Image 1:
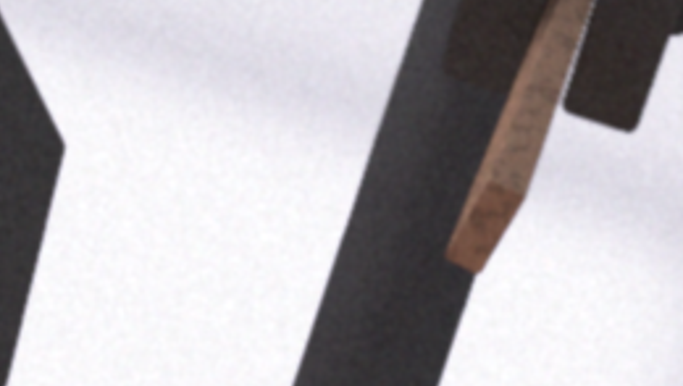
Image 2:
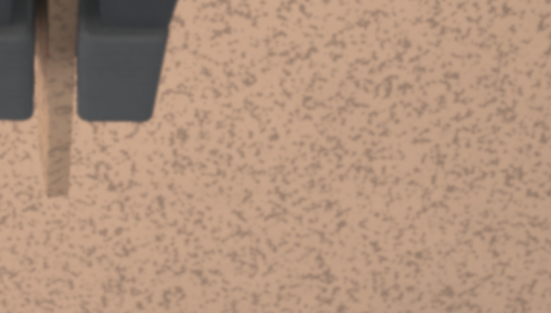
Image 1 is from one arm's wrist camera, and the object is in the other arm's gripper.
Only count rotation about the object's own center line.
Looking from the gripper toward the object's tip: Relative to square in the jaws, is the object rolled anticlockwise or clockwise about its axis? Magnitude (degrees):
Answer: Anticlockwise, 10.9°

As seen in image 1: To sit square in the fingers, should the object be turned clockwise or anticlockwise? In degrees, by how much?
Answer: Anticlockwise, 10.9°

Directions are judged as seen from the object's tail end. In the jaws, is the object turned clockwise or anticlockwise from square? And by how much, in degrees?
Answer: Anticlockwise, 10.9°

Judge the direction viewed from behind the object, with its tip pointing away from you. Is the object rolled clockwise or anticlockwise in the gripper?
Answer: Anticlockwise
